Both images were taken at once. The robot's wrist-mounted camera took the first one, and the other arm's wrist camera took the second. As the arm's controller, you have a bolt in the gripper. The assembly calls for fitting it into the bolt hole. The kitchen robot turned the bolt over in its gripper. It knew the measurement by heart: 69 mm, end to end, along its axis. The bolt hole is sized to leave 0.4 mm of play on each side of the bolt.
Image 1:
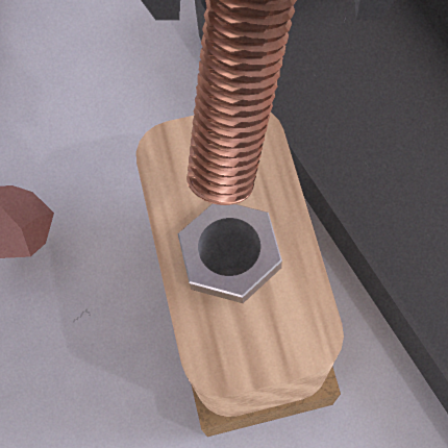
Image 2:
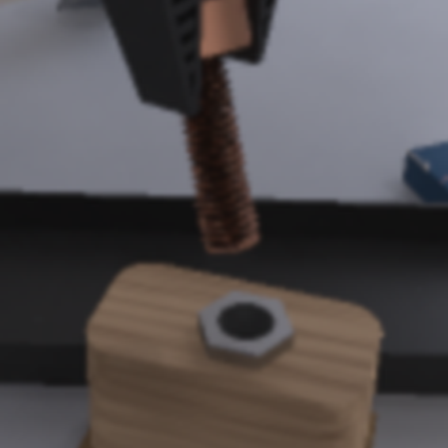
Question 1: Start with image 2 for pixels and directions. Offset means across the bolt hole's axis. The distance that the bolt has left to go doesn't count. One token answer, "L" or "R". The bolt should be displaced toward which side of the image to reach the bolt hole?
R

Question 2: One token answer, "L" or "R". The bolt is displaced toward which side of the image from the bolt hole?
L

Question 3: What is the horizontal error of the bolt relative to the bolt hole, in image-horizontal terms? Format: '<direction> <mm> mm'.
left 5 mm

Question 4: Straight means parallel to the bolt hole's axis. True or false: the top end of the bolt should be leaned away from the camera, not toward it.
False

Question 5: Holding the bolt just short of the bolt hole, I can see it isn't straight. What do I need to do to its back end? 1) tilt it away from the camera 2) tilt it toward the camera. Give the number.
2

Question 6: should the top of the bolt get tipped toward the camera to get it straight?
yes

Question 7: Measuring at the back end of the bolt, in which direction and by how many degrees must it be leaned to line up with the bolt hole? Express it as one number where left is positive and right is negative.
-13.0°

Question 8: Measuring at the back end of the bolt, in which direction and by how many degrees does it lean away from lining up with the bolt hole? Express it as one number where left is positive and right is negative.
+13.0°

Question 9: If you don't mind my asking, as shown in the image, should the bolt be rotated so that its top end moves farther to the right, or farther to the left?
Its top end should move 13.0° farther to the right.

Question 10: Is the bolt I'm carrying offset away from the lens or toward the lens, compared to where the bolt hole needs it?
It's offset away from the lens.

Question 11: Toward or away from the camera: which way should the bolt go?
Toward the camera

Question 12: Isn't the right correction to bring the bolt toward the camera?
Yes
